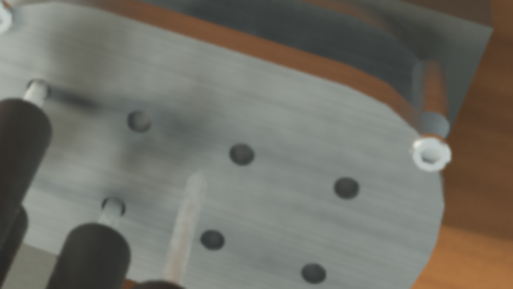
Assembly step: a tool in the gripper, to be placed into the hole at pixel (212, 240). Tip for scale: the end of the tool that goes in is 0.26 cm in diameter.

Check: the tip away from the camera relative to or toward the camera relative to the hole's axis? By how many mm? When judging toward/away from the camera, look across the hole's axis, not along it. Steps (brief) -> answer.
Tip at (200, 170), hole at (212, 240)
Gap along the axis ≈ 8.5 mm
Pushed straight in, it lands at (208, 141)
Its miss has a component of 94.4 px toward the camera
Scale that way ≈ 5.95 px/mm
Offset = 94.4 / 5.95 = 15.9 mm
So: toward, 15.9 mm
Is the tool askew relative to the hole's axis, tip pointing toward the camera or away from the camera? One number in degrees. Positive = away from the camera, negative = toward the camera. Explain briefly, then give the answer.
If it were straight, the tool would be seen about 30° from end-on
It's seen about 28° from end-on
Its tail end leans 30 - 28 = 2° toward the camera, so its tip points away from the camera
So: 2
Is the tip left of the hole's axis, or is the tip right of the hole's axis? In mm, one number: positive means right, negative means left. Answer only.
-4.1
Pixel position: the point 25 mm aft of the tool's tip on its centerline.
(175, 264)
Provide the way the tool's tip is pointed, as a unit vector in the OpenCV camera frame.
[0.26, -0.37, 0.89]
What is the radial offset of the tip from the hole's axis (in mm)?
16.4 mm
